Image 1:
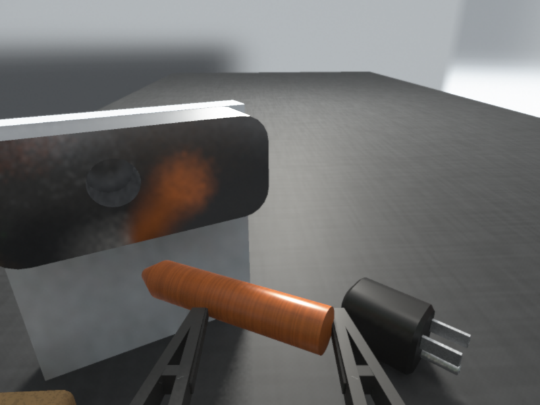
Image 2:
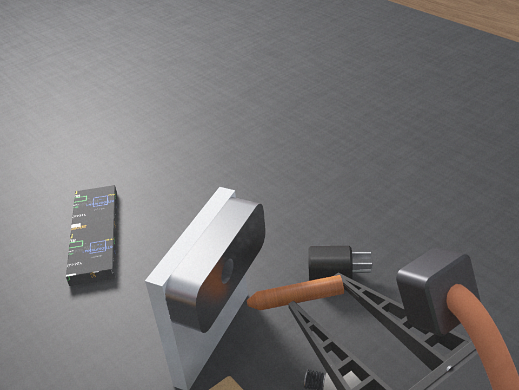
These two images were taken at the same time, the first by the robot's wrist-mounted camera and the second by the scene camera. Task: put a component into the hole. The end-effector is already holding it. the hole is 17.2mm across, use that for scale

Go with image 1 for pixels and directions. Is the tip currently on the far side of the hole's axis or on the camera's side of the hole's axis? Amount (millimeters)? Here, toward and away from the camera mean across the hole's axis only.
32.0 mm to the far side
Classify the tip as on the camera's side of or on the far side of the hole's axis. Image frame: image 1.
far side
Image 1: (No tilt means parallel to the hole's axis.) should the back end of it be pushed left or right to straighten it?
left
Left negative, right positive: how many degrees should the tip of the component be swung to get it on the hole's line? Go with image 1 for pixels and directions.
33.7°
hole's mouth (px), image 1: (114, 183)
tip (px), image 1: (145, 273)
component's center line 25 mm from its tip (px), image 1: (202, 291)
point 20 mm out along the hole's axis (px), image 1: (123, 205)
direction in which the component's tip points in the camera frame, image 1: [-0.89, -0.15, 0.43]
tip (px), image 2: (247, 303)
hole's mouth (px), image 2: (227, 271)
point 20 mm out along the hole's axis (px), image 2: (254, 278)
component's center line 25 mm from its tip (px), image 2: (282, 296)
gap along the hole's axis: 9.7 mm
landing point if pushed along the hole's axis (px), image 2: (234, 299)
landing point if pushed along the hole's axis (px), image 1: (140, 260)
